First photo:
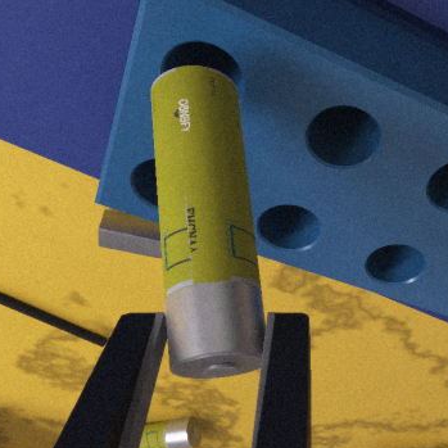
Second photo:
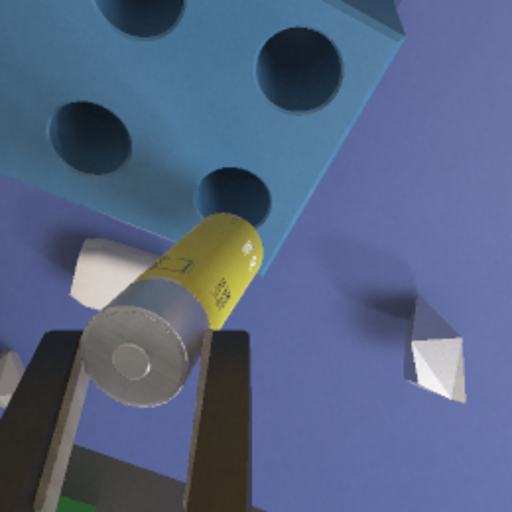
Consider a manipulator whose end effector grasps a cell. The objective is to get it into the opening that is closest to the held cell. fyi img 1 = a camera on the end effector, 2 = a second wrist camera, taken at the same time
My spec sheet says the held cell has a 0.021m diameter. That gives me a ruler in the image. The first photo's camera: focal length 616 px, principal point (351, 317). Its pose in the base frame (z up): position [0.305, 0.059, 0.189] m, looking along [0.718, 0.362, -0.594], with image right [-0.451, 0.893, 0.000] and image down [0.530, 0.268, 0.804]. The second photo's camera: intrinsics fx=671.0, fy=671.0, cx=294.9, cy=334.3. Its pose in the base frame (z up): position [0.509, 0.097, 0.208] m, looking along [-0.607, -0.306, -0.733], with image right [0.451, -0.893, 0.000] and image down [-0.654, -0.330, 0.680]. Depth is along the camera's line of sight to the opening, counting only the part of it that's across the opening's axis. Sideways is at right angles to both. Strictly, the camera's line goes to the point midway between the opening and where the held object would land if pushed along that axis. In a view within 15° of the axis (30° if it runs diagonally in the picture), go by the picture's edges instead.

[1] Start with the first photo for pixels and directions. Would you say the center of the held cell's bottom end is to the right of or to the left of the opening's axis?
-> Left
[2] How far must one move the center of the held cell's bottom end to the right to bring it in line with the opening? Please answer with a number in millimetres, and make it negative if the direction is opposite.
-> 1.4
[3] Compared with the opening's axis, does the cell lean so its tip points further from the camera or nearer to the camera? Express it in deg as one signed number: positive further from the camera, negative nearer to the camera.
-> -14
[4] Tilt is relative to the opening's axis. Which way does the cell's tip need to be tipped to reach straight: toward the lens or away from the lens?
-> Away from the lens, by 14°.
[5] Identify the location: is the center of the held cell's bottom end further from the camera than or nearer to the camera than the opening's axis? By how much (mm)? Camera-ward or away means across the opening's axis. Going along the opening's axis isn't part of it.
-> Nearer, 6.0 mm
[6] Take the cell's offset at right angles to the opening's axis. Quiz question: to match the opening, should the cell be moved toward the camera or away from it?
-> Away from it
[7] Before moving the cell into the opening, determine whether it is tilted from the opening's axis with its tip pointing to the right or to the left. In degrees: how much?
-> Left, 15 degrees
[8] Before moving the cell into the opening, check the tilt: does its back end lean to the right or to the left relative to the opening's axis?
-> Right
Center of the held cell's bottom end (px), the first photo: (194, 94)
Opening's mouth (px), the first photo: (204, 80)
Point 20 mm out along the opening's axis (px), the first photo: (192, 126)
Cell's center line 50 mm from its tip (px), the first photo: (212, 280)
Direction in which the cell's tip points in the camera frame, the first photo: [-0.15, -0.94, 0.30]
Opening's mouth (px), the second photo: (232, 201)
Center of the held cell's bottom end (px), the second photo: (226, 249)
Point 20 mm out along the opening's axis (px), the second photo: (227, 241)
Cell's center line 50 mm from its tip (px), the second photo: (168, 318)
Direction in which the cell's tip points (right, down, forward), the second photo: [0.15, -0.40, 0.90]
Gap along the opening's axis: 15.2 mm
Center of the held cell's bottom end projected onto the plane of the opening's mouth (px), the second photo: (230, 219)
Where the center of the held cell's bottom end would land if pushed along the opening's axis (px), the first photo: (203, 59)
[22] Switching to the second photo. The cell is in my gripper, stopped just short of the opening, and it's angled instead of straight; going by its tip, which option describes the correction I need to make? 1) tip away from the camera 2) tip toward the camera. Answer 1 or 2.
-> 2
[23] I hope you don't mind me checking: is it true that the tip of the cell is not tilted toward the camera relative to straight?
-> Yes
